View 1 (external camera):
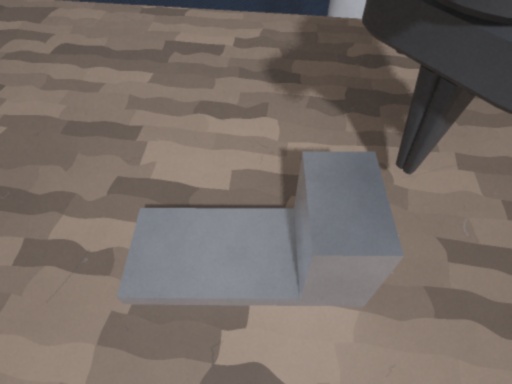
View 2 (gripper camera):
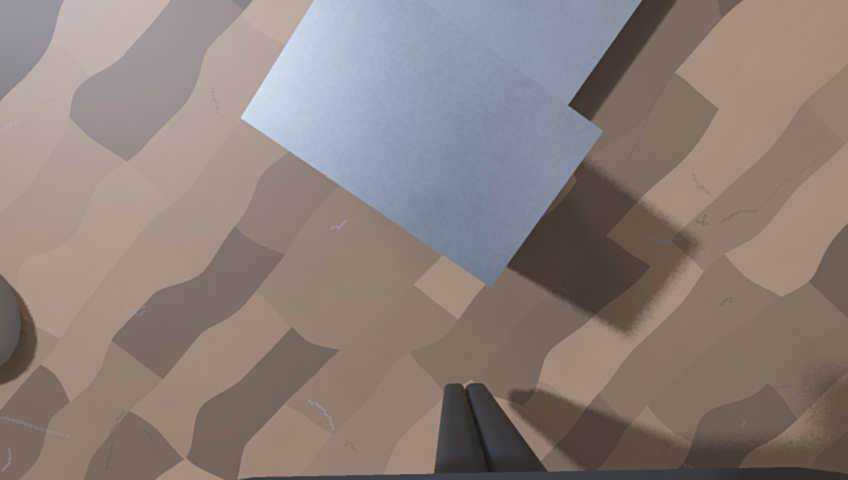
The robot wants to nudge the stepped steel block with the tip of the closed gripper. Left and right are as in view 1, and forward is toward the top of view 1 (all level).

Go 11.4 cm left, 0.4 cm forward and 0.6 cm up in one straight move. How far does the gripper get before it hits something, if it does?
All the way
